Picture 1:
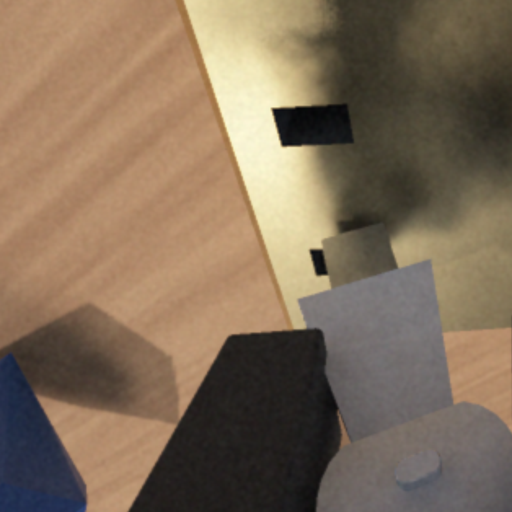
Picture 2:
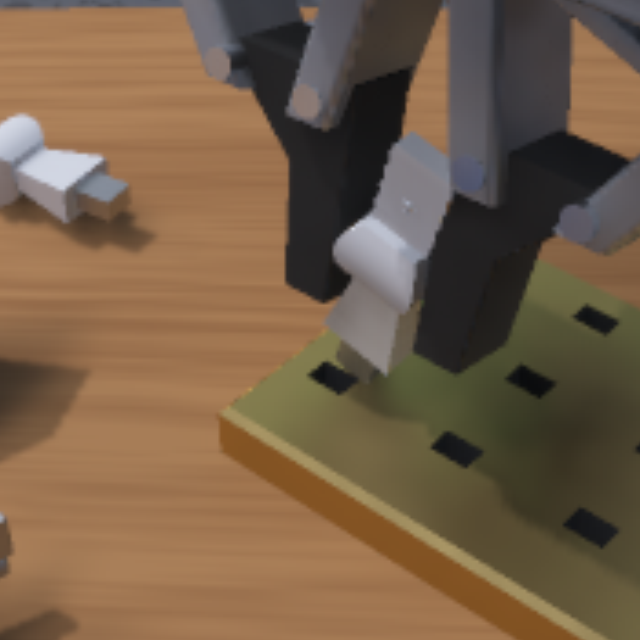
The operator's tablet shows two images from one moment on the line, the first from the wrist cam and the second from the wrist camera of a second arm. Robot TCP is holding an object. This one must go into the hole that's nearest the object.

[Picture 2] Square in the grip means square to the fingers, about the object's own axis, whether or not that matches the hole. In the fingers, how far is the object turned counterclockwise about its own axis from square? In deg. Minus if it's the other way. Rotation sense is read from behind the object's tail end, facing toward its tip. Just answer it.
0
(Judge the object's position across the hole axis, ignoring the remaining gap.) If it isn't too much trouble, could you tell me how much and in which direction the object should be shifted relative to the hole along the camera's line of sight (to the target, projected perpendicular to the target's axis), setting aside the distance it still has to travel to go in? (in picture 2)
1.7 mm toward the camera
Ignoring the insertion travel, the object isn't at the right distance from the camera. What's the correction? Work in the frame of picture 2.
Bring it closer to the camera.
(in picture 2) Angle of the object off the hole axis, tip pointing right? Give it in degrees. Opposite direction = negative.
-11
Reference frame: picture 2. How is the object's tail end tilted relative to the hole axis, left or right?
Right
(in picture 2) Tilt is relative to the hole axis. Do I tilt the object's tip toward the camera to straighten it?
Yes.
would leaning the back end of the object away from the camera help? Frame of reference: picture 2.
yes
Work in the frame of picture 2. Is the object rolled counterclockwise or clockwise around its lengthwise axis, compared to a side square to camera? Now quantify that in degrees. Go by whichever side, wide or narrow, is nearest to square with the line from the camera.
Unclear from this view: somewhere between 50 deg clockwise and 20 deg clockwise. I'd look again from closer, or from another side.
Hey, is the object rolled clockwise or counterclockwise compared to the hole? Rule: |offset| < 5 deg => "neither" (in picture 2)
neither
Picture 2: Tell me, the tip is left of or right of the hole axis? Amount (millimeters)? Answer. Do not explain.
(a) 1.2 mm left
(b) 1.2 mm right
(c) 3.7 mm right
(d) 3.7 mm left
c
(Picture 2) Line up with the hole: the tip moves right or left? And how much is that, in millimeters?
Left, 3.7 mm
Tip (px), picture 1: (355, 243)
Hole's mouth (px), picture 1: (343, 261)
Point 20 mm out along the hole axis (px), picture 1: (315, 467)
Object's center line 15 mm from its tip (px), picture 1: (392, 381)
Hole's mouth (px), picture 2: (333, 378)
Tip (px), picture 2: (359, 364)
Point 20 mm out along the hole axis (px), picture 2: (332, 268)
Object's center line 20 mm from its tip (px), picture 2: (390, 278)
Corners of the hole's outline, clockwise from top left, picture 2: (306, 376), (325, 360), (359, 379), (340, 395)
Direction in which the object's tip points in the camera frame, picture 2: [-0.13, 0.58, 0.81]
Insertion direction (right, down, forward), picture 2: [0.05, 0.74, 0.67]
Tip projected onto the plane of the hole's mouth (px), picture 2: (359, 370)
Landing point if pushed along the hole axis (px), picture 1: (356, 235)
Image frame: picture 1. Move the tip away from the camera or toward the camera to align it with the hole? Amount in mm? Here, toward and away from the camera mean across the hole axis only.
Away, 4.0 mm
